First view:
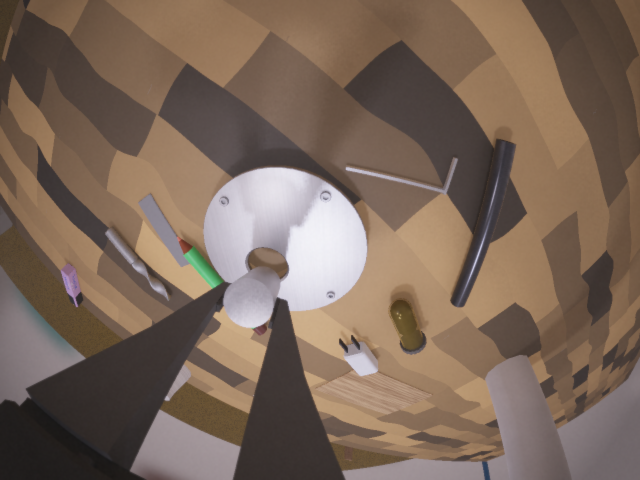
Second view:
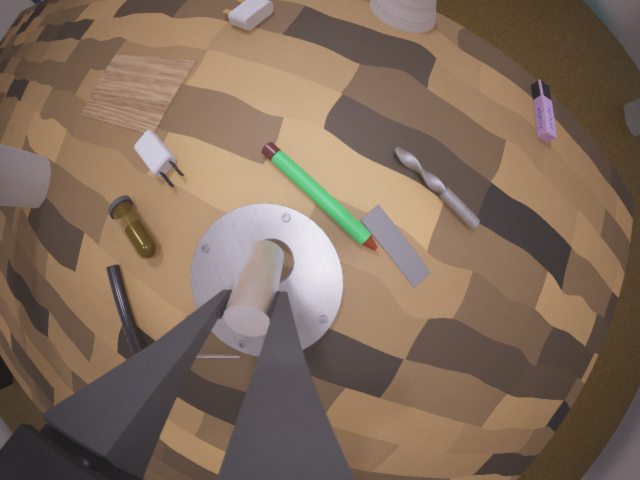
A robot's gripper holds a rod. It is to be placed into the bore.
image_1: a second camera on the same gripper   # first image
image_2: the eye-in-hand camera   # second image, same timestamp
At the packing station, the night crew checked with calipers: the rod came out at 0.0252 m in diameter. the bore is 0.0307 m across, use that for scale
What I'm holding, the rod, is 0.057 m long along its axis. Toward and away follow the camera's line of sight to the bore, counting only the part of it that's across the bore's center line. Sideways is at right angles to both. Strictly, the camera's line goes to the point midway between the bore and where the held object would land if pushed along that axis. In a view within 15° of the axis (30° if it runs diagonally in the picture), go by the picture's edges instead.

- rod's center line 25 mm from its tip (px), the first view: (257, 290)
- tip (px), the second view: (265, 255)
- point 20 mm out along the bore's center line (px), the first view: (259, 284)
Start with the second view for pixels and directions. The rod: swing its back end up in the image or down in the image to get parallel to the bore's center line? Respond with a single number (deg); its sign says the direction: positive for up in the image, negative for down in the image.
33
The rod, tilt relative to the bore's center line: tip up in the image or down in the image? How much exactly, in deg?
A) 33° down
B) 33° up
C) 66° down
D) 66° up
B
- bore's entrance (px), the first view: (266, 266)
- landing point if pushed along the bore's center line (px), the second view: (269, 254)
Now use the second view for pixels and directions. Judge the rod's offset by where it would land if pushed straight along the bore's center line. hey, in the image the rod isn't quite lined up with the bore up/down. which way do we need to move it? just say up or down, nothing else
down
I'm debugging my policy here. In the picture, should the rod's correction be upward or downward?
Downward
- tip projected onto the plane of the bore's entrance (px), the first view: (267, 272)
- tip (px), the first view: (262, 283)
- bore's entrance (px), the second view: (271, 261)
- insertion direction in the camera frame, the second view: [-0.01, 0.00, 1.00]
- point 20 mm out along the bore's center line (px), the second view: (265, 264)
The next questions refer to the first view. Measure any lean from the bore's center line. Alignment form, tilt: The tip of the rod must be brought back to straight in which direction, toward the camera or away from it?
The tip must be brought back 32° toward the camera.
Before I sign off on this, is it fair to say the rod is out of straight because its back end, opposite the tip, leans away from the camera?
No
